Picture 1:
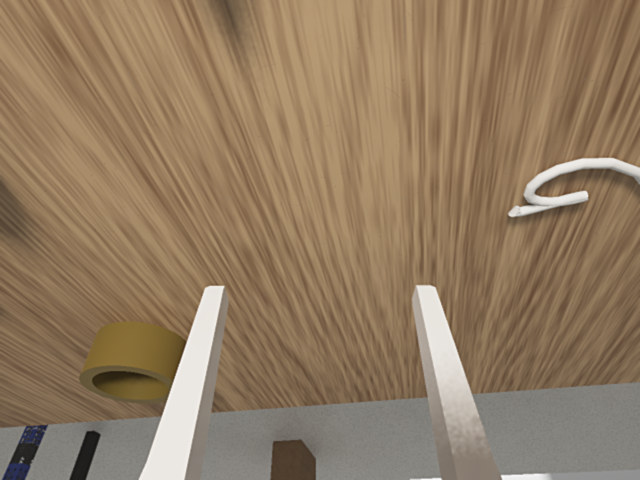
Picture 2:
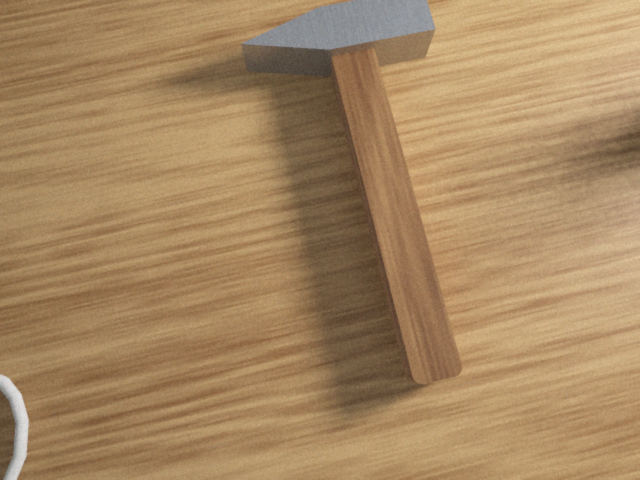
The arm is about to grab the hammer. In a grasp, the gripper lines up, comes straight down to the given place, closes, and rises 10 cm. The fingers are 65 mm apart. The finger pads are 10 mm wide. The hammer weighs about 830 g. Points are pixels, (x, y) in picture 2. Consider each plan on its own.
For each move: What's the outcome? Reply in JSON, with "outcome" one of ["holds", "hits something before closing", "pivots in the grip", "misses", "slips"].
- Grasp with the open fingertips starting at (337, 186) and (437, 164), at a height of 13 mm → {"outcome": "pivots in the grip"}
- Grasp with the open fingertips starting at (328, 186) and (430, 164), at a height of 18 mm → {"outcome": "pivots in the grip"}
